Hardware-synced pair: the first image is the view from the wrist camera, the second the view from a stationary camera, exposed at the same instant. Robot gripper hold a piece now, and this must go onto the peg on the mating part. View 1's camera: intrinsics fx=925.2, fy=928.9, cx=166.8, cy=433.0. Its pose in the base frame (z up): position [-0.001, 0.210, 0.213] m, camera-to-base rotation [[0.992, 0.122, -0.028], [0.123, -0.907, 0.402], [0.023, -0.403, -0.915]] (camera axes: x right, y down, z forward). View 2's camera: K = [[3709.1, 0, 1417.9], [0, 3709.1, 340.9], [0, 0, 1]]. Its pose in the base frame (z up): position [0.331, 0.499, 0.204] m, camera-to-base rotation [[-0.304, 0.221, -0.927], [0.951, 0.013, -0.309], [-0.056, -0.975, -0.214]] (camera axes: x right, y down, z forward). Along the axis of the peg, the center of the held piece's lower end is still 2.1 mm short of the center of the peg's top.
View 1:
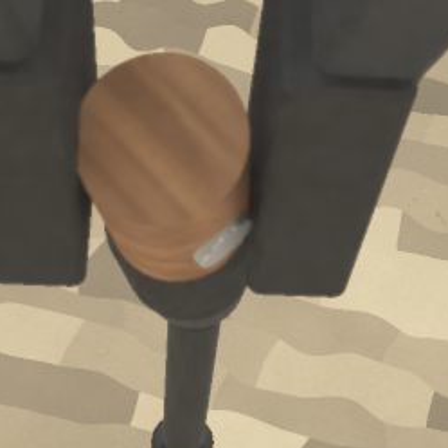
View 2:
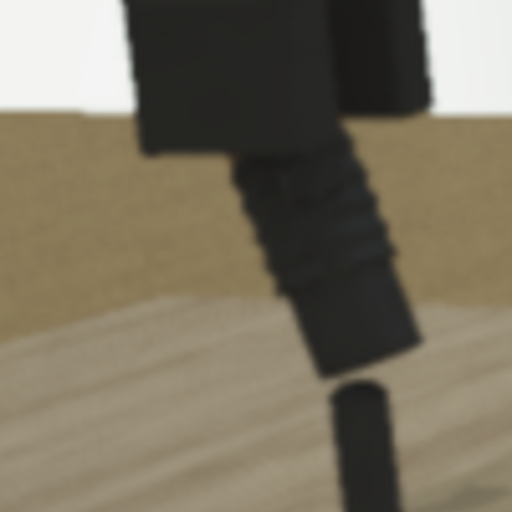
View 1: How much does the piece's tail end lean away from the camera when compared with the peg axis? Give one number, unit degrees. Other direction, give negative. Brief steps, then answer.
If it were straight, the piece would be seen about 33° from end-on
It's seen about 14° from end-on
Its tail end leans 33 - 14 = 19° closer to the camera, so its bottom points farther from the camera
Answer: -19
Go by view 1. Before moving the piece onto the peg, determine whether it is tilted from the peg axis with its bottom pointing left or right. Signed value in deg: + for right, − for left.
5
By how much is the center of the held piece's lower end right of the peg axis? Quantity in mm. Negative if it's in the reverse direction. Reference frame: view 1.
-0.4
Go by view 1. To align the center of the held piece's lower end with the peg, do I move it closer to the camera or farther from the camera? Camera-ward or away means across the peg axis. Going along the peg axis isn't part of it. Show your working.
View 1: bottom at (195, 278), peg at (195, 302)
View 2: bottom at (372, 363), peg at (357, 382)
Let g be the gap along the axis, d the offset away from view 1's camera, and s the offset to the right in view 1
s ≈ -0.4 mm
In view 1 it looks 2.8 mm out along the axis: 0.53 g + 0.85 d = 2.8
In view 2 it looks 1.9 mm out along the axis: 0.98 g - 0.11 d - 0.17 s = 1.9
Solving: g = 2.1 mm, d = 2.0 mm
Answer: Closer
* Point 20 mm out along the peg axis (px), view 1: (206, 191)
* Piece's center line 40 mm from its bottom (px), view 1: (161, 144)
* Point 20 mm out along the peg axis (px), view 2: (335, 199)
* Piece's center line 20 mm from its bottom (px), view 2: (304, 188)
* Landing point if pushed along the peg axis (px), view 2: (375, 382)
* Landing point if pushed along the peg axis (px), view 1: (194, 288)
